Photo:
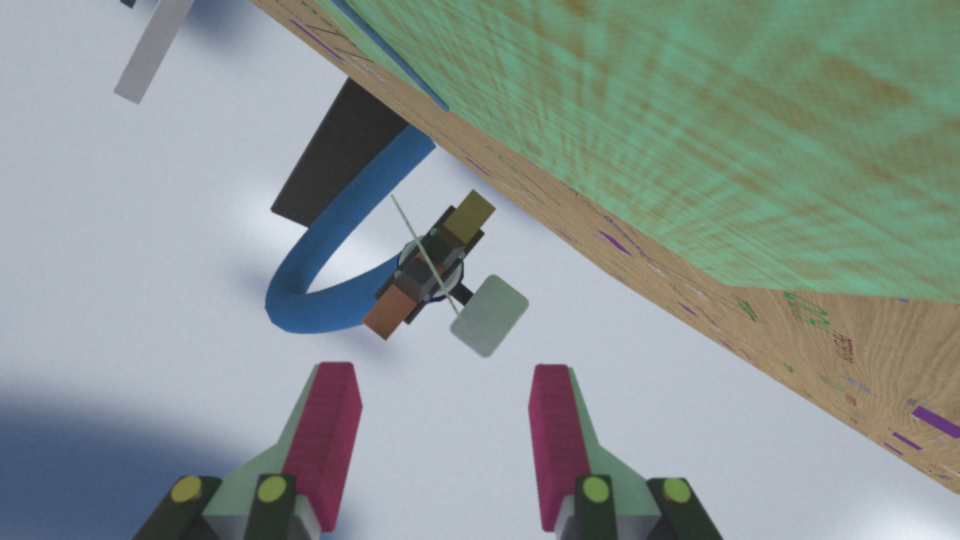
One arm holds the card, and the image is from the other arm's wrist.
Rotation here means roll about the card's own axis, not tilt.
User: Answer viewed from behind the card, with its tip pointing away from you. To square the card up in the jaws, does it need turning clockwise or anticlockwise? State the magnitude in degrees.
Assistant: clockwise, 21°

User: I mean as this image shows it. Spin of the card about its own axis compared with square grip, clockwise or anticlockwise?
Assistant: clockwise

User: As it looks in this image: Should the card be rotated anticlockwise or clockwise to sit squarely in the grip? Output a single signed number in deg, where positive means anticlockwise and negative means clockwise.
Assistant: 21

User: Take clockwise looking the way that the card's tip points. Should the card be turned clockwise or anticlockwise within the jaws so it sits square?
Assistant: clockwise
